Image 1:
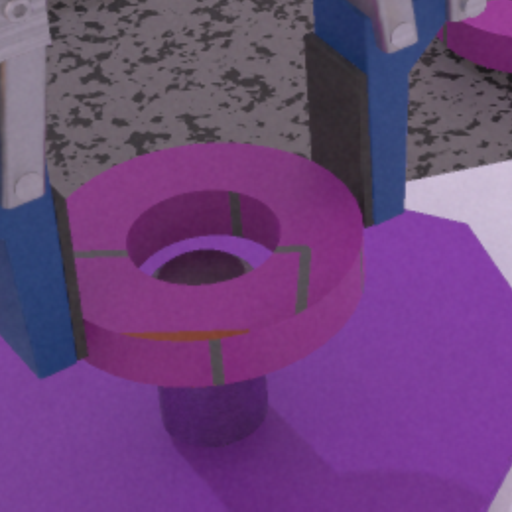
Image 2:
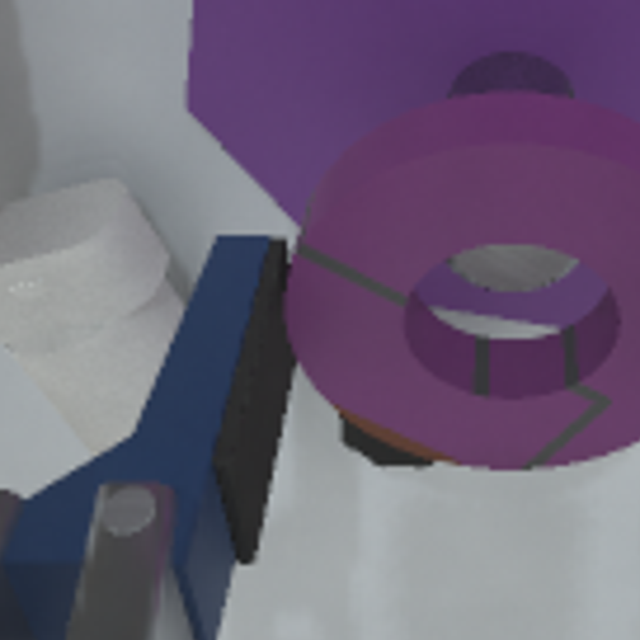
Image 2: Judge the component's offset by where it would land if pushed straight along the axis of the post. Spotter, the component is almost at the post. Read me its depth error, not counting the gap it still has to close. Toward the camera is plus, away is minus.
-2.7 mm
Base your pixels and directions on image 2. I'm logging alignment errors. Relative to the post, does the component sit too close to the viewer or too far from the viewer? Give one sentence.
It sits too far from the viewer.
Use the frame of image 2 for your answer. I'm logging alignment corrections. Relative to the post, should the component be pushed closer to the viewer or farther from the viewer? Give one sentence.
It should be pushed closer to the viewer.
